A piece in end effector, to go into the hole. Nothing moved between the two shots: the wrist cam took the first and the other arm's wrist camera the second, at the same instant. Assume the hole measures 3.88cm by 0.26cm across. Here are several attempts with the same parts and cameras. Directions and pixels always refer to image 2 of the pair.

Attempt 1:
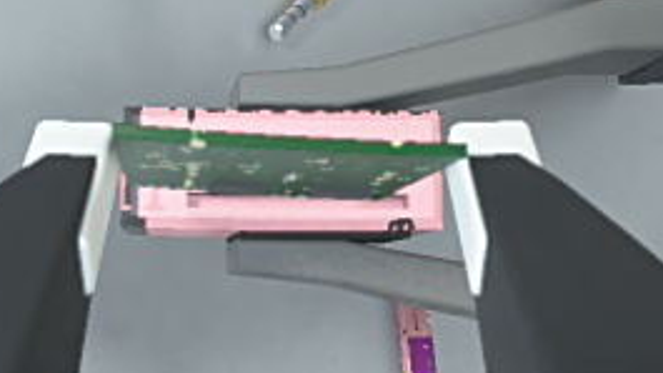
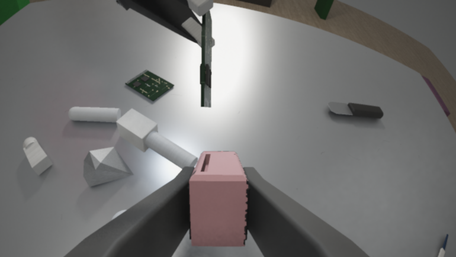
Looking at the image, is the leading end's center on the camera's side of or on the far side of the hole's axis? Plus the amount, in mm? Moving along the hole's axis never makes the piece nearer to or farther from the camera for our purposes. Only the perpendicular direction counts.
Far side, 9.6 mm
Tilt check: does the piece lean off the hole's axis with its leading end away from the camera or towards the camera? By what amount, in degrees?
0°
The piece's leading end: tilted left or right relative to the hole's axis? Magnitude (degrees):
0°
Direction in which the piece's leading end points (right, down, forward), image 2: [-0.01, 0.98, 0.21]

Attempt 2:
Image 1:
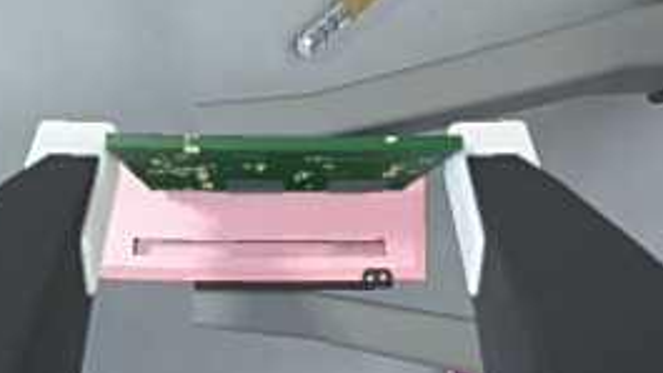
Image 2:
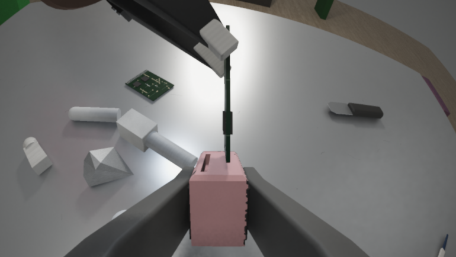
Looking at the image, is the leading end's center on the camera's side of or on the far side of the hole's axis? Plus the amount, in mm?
Camera's side, 2.7 mm
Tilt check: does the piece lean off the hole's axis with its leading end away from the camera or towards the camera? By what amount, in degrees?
Away, 1°
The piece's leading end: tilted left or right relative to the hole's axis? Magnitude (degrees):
0°
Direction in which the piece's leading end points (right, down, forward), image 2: [0.00, 0.98, 0.22]

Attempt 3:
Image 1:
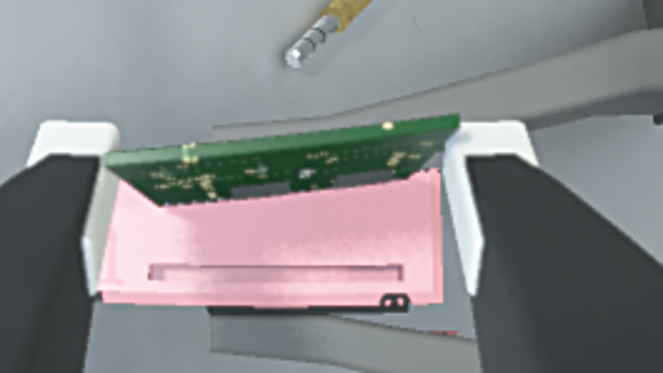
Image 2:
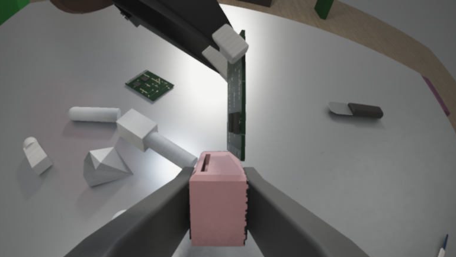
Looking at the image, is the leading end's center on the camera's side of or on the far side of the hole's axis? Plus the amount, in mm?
Camera's side, 0.7 mm
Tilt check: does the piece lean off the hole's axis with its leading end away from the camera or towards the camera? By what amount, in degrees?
Towards, 2°
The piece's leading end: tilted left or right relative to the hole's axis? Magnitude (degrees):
0°
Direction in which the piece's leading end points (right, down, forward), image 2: [-0.01, 0.99, 0.16]

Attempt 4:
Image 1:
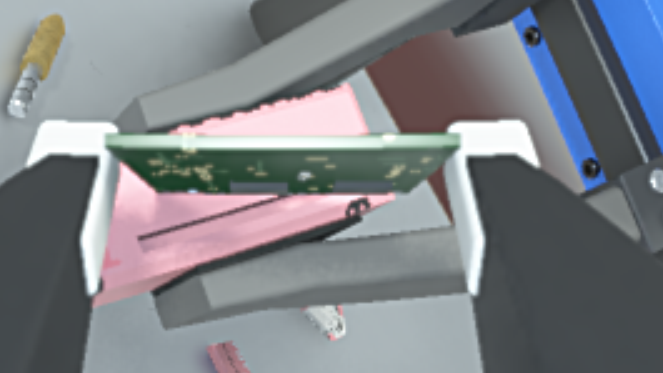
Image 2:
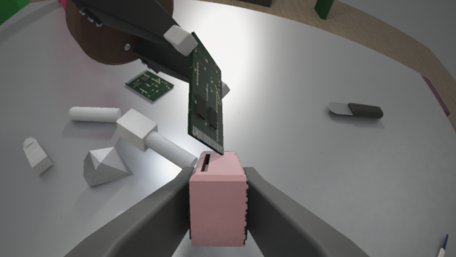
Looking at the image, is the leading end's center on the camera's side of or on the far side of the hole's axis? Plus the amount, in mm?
Camera's side, 2.4 mm
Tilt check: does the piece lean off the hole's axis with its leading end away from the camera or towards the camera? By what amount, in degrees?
Towards, 24°
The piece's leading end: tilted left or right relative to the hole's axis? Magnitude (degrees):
0°
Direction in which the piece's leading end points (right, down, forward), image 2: [0.02, 0.98, -0.22]
